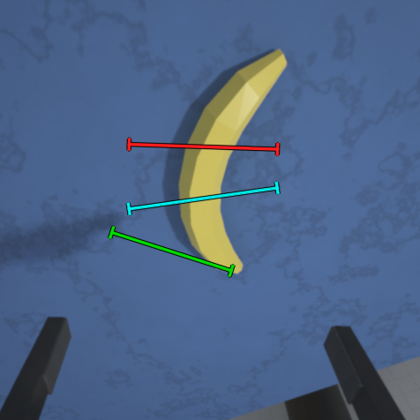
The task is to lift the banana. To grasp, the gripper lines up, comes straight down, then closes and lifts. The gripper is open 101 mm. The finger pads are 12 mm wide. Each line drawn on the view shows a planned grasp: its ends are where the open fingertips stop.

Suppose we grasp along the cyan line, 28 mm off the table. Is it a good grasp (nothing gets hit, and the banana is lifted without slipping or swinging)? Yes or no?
No
